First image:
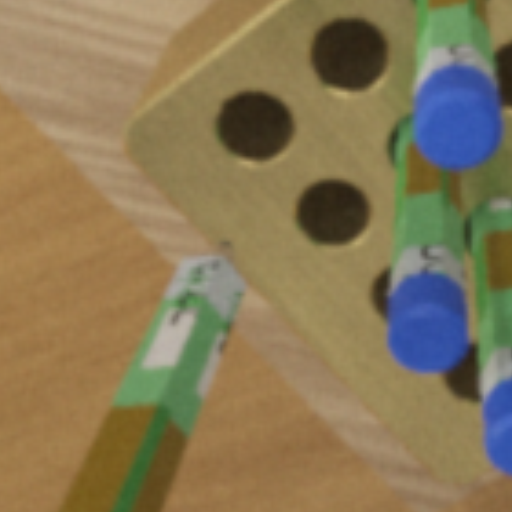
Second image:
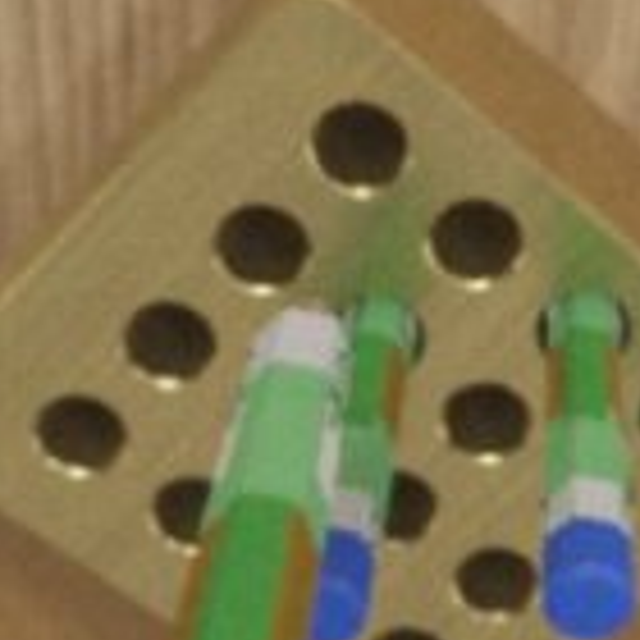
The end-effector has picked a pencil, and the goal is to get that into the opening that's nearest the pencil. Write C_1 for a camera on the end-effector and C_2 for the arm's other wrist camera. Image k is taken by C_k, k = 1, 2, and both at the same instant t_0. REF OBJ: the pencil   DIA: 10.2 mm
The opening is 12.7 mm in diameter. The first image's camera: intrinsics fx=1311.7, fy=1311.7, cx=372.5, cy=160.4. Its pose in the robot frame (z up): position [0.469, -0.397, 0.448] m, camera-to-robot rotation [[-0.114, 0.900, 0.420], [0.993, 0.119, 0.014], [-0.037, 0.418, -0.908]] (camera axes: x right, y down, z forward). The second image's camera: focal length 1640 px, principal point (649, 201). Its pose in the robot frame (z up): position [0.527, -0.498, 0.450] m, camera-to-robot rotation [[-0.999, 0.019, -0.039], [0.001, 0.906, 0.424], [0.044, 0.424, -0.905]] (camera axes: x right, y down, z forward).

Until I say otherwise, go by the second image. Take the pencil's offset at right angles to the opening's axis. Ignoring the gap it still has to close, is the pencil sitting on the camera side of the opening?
No

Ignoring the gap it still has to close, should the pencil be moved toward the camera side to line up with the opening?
Yes

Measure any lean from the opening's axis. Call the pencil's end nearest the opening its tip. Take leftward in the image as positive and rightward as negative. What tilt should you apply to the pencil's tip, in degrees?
-2°

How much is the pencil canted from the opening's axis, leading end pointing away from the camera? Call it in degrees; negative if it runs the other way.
4
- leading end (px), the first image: (227, 244)
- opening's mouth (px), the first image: (255, 128)
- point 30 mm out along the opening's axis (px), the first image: (230, 211)
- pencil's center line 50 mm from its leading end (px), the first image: (137, 452)
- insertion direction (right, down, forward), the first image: [0.04, -0.42, 0.91]
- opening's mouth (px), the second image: (359, 148)
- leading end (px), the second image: (314, 295)
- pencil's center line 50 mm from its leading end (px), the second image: (258, 559)
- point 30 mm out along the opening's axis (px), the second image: (329, 251)
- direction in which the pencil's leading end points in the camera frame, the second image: [-0.10, -0.38, 0.92]
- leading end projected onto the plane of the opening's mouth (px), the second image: (356, 154)
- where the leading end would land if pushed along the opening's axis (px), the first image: (260, 131)

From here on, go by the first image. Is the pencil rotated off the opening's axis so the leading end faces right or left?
right

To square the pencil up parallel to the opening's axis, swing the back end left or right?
right
